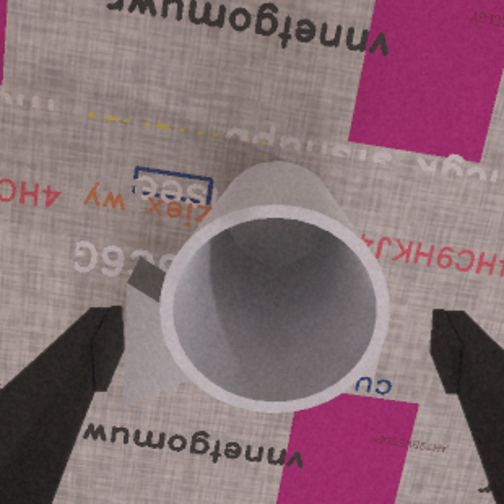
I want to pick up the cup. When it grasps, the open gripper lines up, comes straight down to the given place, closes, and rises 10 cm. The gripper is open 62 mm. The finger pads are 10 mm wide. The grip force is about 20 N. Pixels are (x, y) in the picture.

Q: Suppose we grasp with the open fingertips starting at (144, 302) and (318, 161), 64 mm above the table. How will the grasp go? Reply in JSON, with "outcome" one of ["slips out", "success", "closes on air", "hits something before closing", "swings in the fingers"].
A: {"outcome": "slips out"}
